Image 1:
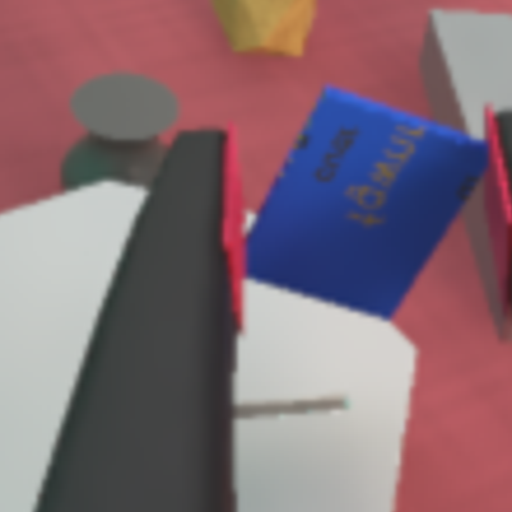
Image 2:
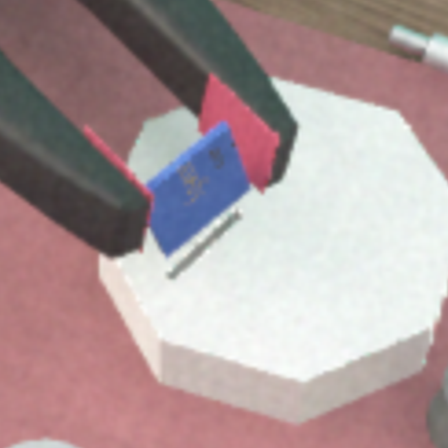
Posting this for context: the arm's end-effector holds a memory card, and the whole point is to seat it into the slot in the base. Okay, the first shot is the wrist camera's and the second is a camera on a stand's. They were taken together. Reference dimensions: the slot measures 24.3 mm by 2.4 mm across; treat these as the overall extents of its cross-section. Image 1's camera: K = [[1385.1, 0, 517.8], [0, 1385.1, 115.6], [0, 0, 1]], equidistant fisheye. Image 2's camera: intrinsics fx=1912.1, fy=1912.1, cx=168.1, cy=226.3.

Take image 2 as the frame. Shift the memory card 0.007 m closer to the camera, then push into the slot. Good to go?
No. That move goes the wrong way. Swing the memory card's back end 11 degrees right and 13 degrees farther from the camera, pivoting on its leading end. Twist it 11 degrees counterclockwise, as seen from its back end. Move the memory card 0.007 m farther from the camera. Then guide it straight in.
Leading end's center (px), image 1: x=310, y=294
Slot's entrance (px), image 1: x=266, y=408
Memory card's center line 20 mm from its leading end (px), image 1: x=372, y=188
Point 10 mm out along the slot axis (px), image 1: x=274, y=361
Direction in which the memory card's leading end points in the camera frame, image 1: [-0.48, 0.76, 0.44]
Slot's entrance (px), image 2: x=204, y=243
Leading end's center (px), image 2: x=206, y=221
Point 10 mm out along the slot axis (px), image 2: x=206, y=218
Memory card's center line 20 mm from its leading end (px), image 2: x=191, y=184
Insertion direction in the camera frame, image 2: [-0.02, 0.57, 0.82]
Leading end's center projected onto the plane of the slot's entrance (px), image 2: x=204, y=268
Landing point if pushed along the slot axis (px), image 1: x=294, y=383
